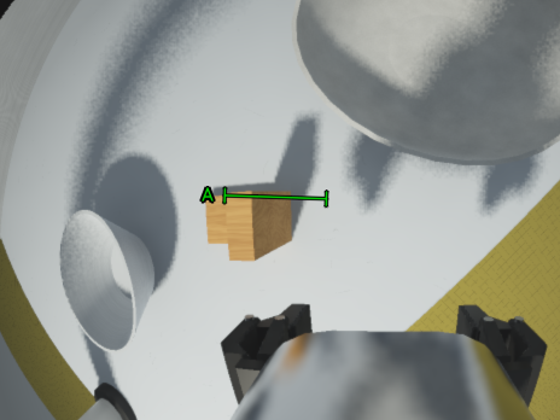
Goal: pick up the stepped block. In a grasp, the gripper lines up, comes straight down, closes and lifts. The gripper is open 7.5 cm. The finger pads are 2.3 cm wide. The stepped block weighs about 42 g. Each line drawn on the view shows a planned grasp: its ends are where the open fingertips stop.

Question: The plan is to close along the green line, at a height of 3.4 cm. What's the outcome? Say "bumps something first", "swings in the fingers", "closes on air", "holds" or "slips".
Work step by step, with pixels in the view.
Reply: Open fingertips: (224, 195) and (326, 198)
Way in: clear.
The fingers overlap it by 3.7 cm from their tips.
Width at the pads: 1.7 cm
Once gripped, the pads press on it head-on.
Weight: about 42 g
Center of mass: (254, 219), 1.9 cm horizontally from the middle of where it's gripped
The pads can hold that.
Answer: holds
